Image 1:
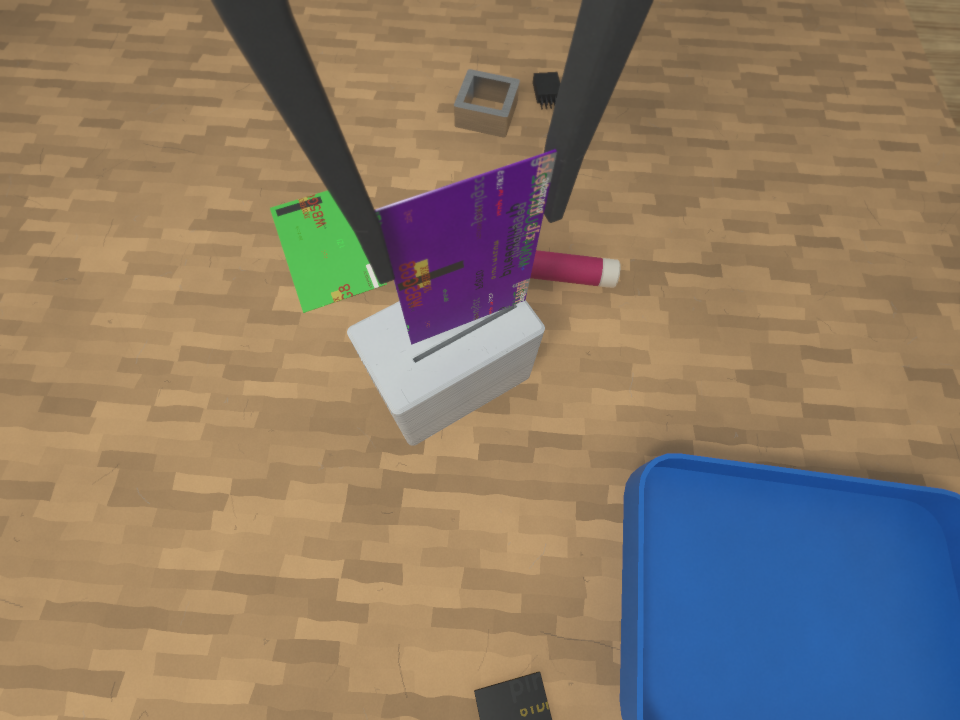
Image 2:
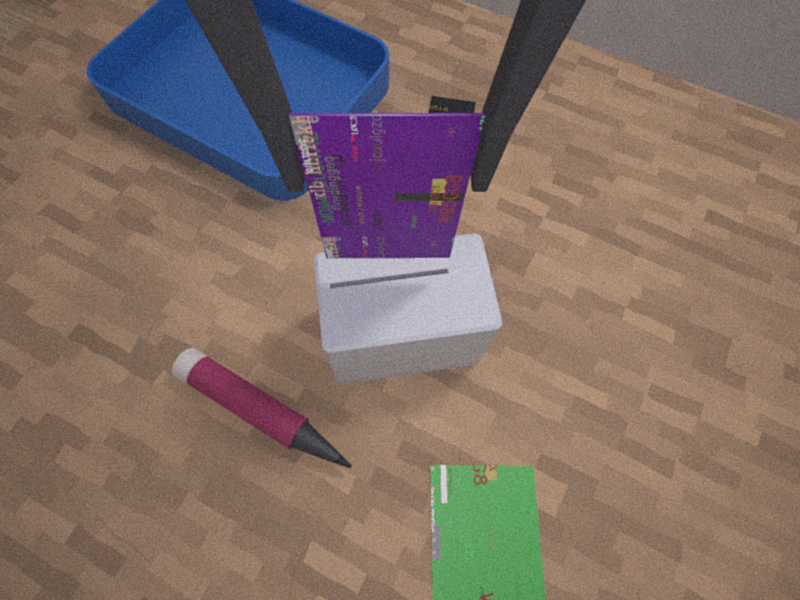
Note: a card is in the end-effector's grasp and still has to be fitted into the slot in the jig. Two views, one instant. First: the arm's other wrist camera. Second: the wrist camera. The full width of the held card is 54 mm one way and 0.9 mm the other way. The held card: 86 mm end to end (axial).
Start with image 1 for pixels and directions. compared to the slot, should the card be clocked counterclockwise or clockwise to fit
counterclockwise

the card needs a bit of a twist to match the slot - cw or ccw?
ccw

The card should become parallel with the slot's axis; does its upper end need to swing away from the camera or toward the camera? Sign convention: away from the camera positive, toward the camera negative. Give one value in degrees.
0

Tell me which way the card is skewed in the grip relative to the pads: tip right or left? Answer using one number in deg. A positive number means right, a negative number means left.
0

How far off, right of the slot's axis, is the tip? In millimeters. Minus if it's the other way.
1.4

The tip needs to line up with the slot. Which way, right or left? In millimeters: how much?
1.4 mm left

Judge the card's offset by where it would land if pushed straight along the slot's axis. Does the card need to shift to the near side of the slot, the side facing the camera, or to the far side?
far
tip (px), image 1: (469, 321)
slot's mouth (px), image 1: (466, 331)
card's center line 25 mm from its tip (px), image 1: (469, 292)
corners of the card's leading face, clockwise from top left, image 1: (413, 342), (521, 300), (522, 301), (414, 343)
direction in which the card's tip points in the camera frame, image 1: [-0.02, 0.38, 0.92]
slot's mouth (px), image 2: (389, 277)
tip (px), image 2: (388, 257)
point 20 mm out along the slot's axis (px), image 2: (389, 257)
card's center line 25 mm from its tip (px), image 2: (388, 228)
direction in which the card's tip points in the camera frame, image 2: [-0.02, 0.38, 0.92]
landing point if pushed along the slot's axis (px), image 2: (388, 272)
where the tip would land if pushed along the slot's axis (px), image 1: (469, 336)
